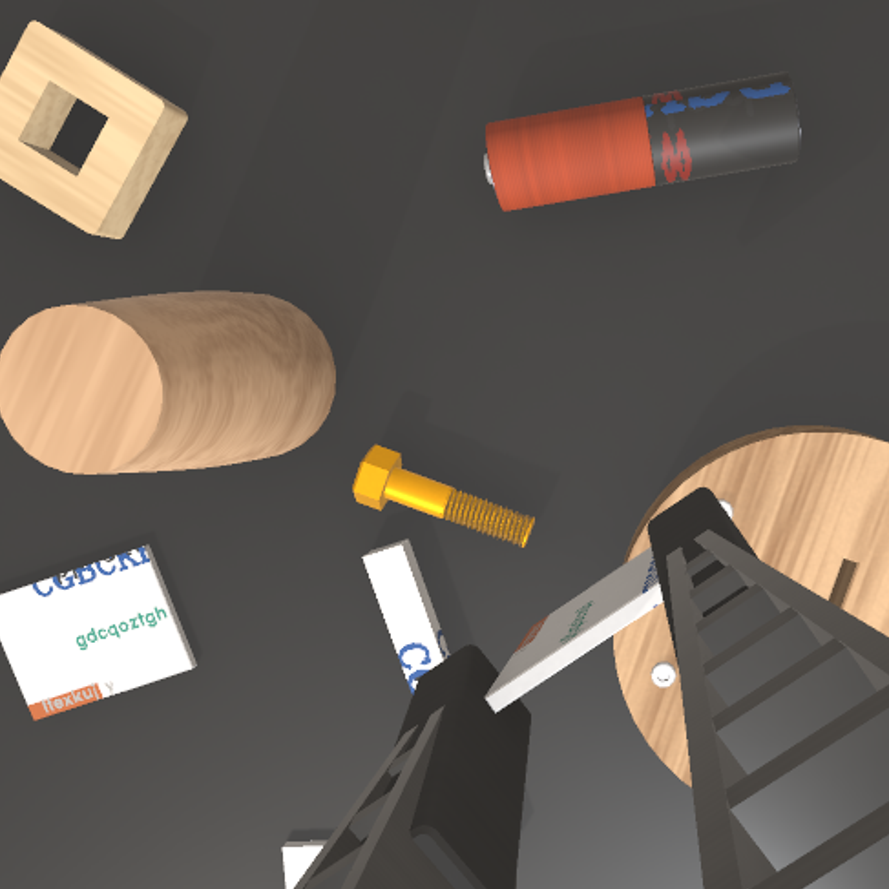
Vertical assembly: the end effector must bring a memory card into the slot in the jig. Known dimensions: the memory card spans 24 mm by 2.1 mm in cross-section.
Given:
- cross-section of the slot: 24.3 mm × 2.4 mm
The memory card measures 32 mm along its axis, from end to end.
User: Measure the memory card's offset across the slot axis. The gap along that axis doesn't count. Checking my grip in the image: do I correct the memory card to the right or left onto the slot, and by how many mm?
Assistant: Right, 35.4 mm
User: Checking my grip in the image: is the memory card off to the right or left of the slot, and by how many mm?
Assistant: Left, 35.4 mm
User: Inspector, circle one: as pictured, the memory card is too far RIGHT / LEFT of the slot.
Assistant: Left
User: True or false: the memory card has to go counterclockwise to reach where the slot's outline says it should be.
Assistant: True.
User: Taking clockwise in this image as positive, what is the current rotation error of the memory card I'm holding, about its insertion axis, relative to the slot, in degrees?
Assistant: +36.8°
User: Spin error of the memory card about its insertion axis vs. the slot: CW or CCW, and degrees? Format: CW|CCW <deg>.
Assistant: CW 36.8
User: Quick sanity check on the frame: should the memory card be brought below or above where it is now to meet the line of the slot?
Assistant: Below
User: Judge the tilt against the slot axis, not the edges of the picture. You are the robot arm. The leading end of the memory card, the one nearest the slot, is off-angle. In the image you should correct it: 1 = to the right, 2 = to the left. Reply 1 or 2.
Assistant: 2
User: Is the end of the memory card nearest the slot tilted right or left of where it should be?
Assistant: right
